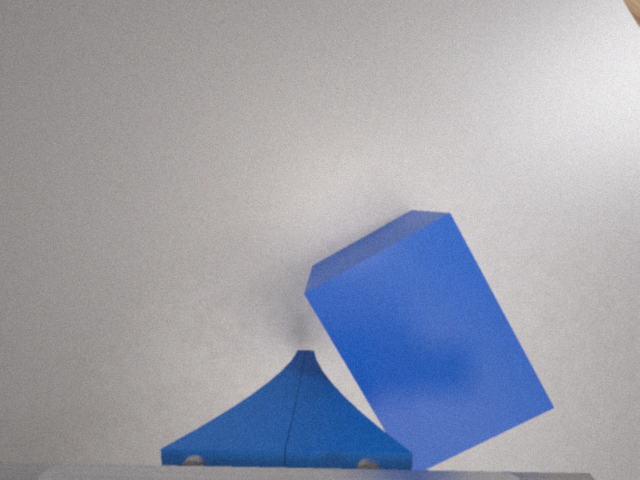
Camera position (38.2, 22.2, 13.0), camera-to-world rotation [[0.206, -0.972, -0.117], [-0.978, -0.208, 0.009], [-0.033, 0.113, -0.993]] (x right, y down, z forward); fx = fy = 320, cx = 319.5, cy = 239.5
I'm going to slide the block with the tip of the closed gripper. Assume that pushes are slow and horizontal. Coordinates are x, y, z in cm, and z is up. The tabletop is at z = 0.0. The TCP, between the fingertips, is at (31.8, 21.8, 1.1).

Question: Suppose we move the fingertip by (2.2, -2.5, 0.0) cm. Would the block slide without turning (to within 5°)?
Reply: Yes.

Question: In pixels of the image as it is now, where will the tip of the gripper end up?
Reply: (379, 328)

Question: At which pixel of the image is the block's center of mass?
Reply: (411, 324)

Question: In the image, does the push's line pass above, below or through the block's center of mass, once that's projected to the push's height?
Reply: Through it
